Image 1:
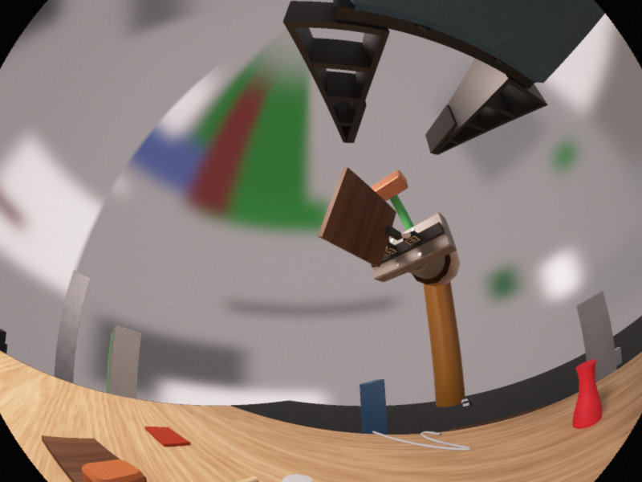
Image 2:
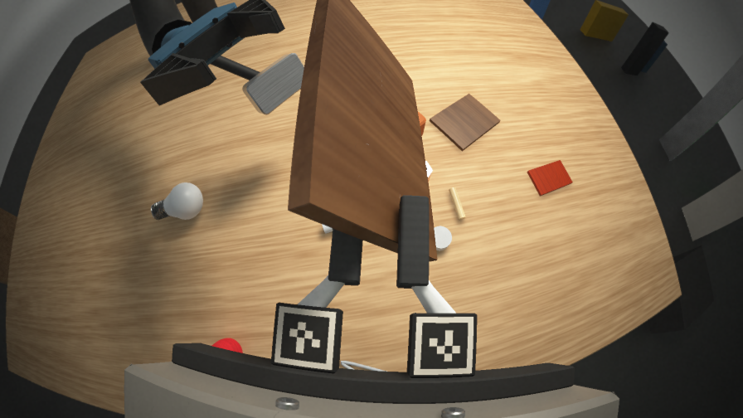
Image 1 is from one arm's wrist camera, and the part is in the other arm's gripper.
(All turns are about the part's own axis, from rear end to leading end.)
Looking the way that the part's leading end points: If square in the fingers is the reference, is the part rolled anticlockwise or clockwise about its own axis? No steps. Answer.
anticlockwise
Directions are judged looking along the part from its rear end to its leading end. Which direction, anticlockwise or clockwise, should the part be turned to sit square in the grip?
clockwise
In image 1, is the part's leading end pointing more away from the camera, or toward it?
toward
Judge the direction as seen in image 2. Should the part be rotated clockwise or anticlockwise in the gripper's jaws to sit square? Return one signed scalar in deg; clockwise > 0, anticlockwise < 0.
+31
